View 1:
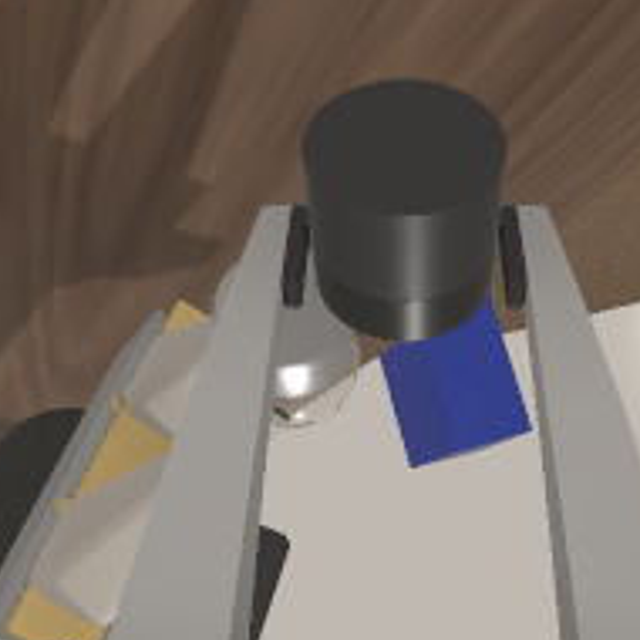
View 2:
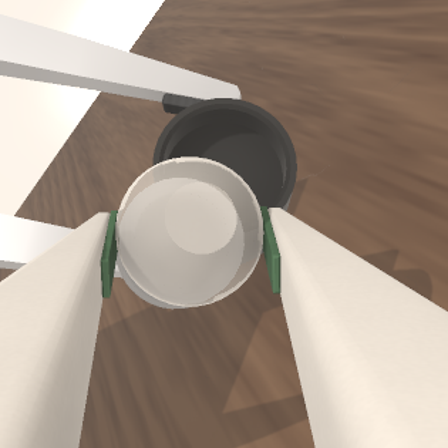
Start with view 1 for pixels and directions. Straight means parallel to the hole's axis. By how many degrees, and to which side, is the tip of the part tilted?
3° to the right
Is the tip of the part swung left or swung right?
It's swung right.
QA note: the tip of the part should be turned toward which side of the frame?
Left
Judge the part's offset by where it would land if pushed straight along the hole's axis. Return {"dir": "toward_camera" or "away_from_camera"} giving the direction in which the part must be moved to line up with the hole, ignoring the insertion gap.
{"dir": "away_from_camera"}
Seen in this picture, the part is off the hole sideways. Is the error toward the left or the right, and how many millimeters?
Toward the left, 19 mm
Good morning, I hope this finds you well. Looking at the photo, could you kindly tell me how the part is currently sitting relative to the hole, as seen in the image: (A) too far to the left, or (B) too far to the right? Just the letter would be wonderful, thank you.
A
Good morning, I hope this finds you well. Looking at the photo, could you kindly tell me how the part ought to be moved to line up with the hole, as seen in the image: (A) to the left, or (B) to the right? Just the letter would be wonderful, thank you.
B
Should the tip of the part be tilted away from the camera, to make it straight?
Yes
